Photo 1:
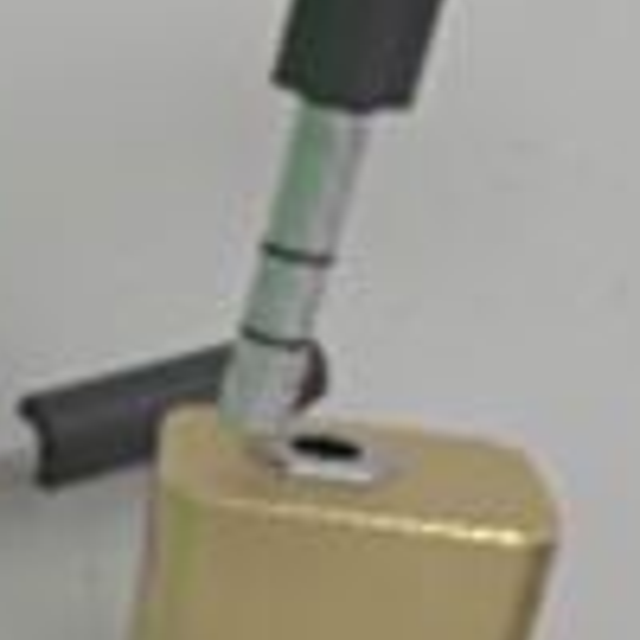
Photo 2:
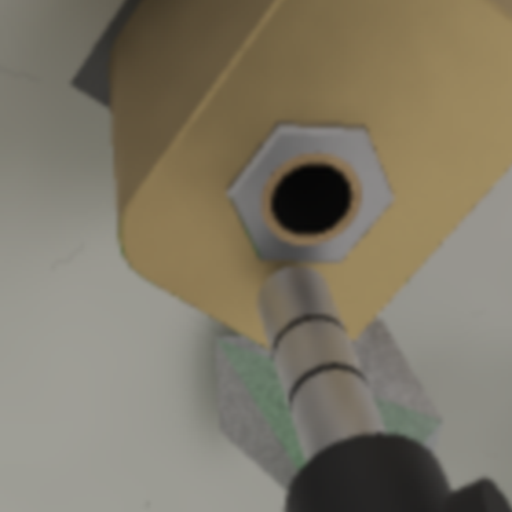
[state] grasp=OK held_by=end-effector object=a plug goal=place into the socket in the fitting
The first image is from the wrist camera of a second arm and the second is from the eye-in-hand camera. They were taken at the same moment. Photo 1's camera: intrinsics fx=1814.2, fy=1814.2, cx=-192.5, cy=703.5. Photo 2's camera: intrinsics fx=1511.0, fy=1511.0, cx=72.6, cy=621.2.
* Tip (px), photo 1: (248, 432)
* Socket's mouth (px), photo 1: (325, 447)
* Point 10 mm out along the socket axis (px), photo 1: (347, 342)
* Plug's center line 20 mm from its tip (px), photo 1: (308, 213)
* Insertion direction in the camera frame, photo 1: [-0.06, 0.87, 0.48]
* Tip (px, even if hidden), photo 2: (291, 293)
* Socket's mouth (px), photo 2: (311, 199)
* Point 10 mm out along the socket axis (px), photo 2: (326, 261)
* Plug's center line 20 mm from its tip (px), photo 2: (337, 422)
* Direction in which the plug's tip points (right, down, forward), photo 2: [-0.07, -0.66, 0.75]
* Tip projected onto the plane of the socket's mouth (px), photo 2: (288, 283)
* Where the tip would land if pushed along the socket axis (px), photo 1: (245, 450)
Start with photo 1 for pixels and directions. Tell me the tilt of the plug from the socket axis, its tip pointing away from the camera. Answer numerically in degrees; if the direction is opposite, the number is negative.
1
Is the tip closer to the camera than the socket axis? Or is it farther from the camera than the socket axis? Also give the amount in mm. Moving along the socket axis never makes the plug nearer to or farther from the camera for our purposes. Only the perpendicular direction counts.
4.1 mm closer
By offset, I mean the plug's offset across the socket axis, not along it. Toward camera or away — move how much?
4.1 mm away from the camera.
